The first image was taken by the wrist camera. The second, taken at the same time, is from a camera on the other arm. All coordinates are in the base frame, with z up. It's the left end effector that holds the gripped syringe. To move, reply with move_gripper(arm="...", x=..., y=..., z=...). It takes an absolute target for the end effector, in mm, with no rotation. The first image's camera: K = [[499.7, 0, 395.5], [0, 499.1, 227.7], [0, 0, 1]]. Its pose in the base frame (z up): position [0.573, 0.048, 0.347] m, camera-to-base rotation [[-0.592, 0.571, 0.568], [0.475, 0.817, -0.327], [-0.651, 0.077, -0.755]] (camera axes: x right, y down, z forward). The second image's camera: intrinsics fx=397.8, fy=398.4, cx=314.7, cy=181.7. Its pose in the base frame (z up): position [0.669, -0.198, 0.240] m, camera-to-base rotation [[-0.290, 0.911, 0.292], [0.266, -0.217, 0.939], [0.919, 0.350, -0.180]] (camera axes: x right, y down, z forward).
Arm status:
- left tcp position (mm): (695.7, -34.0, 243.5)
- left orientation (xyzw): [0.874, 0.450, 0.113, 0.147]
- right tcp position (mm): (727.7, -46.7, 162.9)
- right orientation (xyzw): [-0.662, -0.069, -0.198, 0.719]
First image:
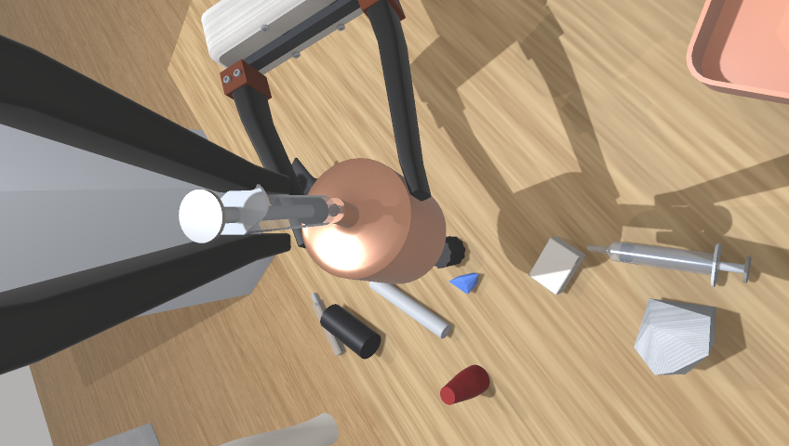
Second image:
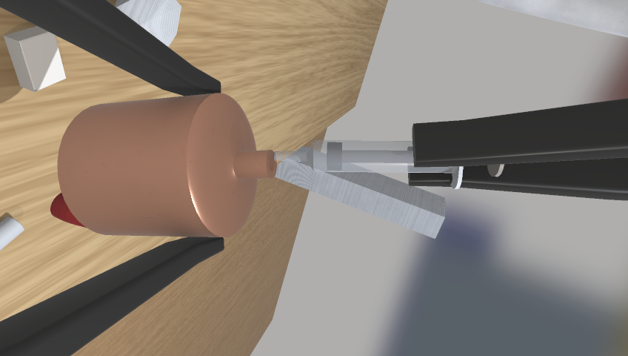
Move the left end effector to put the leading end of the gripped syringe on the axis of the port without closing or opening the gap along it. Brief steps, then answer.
Now at (695.7, -34.0, 243.5)
Move by (2.8, -1.9, 1.2)
x: 695.7 + 2.8 = 698.5
y: -34.0 - 1.9 = -35.9
z: 243.5 + 1.2 = 244.7
So: move_gripper(arm="left", x=698.5, y=-35.9, z=244.7)
